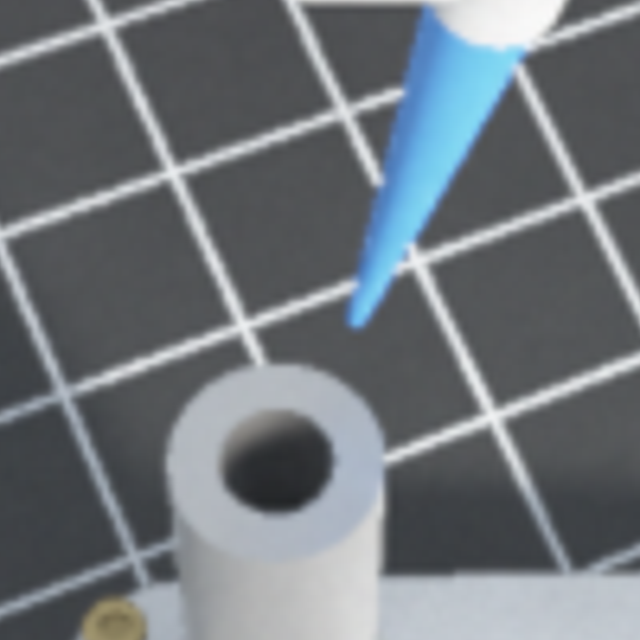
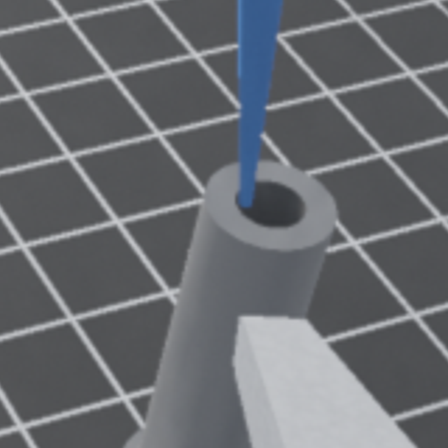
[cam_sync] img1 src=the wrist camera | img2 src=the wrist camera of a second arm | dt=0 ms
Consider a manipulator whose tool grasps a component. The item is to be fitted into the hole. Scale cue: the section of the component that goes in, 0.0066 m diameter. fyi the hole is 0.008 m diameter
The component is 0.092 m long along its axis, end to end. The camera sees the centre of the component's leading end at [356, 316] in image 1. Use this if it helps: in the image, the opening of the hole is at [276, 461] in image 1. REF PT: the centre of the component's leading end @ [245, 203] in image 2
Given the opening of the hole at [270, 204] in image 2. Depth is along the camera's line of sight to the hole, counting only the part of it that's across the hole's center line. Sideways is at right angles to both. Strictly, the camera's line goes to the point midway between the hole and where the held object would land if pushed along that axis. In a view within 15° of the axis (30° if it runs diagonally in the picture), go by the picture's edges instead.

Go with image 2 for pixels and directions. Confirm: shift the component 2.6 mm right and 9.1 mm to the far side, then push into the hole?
No. Swing the component's tail end 9° right, pivoting on its tip. Then make that move, and slide it straight in.
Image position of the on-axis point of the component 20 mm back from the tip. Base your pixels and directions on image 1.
[405, 196]
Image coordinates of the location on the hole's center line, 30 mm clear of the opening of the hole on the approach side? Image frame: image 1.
[271, 272]
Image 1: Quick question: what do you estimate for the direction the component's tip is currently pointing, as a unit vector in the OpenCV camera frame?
[-0.29, 0.40, 0.87]
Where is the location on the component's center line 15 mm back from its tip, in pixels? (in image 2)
[253, 91]
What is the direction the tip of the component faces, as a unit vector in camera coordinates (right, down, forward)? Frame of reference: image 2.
[0.10, 0.73, 0.67]
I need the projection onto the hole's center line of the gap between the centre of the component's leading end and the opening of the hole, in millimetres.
7.1 mm
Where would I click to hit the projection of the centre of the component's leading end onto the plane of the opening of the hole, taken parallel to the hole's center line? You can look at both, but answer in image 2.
[232, 250]
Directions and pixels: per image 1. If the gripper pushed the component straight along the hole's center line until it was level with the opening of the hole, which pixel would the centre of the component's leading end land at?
[354, 358]
